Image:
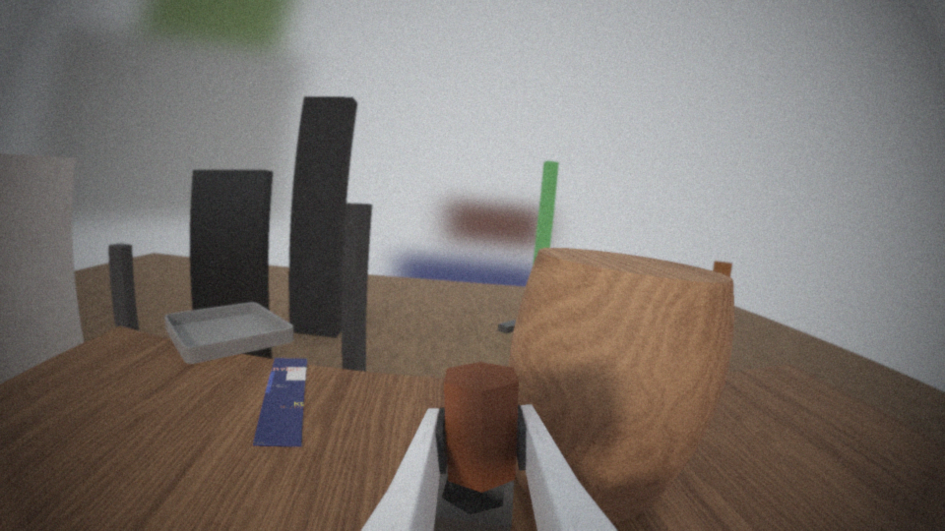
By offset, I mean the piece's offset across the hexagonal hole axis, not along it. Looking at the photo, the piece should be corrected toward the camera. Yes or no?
No

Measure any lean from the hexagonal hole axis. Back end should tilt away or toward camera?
toward

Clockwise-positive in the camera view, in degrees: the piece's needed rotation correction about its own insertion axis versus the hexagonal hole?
7°

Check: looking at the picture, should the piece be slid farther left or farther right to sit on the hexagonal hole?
Farther left

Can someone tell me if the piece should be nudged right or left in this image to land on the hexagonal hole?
It should be nudged left.

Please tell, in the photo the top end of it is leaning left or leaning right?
left

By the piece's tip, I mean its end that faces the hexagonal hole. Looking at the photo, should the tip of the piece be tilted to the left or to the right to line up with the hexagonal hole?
To the left.
